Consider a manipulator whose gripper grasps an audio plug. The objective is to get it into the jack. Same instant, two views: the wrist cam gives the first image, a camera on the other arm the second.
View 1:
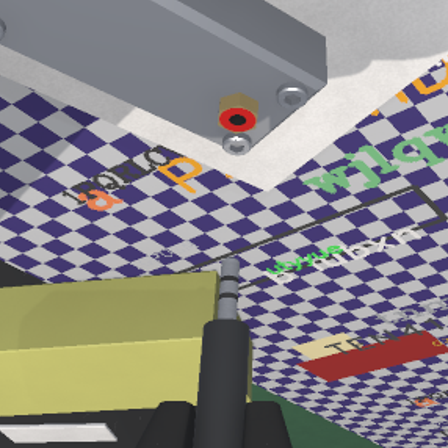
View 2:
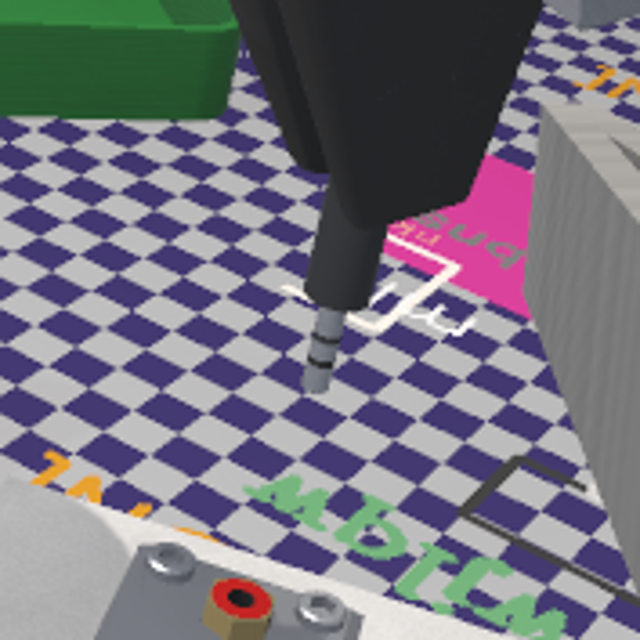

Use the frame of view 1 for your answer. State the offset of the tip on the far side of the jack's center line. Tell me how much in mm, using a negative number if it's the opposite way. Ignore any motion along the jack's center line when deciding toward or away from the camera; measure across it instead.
3.4

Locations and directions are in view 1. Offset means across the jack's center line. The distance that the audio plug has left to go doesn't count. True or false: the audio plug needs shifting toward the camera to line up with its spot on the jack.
True
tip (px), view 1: (230, 260)
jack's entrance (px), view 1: (237, 120)
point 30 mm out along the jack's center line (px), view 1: (230, 238)
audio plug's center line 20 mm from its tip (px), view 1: (224, 360)
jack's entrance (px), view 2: (241, 598)
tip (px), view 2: (314, 389)
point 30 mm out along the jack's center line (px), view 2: (285, 409)
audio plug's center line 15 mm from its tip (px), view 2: (338, 287)
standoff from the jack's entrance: 32.7 mm
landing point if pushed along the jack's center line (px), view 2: (264, 595)
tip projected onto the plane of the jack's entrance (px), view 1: (238, 130)
